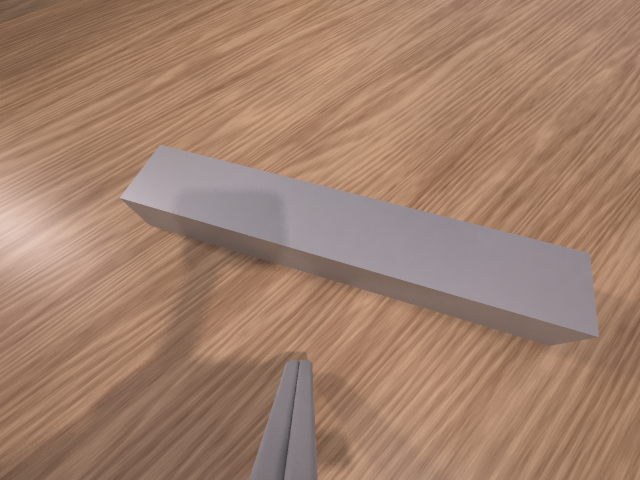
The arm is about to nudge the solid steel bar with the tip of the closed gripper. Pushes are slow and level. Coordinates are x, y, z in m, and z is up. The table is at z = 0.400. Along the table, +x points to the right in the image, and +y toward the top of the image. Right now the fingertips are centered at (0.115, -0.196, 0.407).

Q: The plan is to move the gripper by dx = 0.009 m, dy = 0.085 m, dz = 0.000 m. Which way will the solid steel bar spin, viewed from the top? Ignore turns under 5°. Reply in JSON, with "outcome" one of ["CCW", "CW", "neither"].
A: {"outcome": "CW"}
